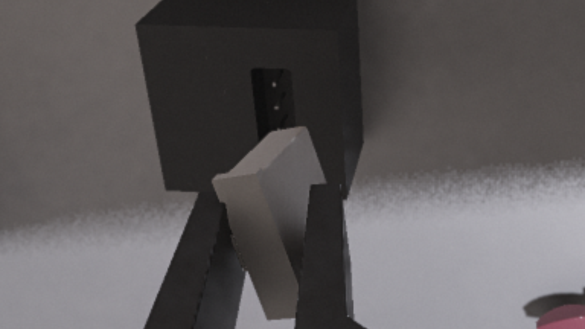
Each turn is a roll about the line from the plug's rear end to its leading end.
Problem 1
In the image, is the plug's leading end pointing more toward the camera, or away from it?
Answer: Away
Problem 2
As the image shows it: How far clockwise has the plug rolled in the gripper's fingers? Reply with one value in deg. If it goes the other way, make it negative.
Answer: -14
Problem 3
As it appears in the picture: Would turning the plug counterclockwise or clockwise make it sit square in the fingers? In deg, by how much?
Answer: 14° clockwise
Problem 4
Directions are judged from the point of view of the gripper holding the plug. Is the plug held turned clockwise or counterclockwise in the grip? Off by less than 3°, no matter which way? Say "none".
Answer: Counterclockwise
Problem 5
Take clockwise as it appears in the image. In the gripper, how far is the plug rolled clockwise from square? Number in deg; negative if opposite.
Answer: -14
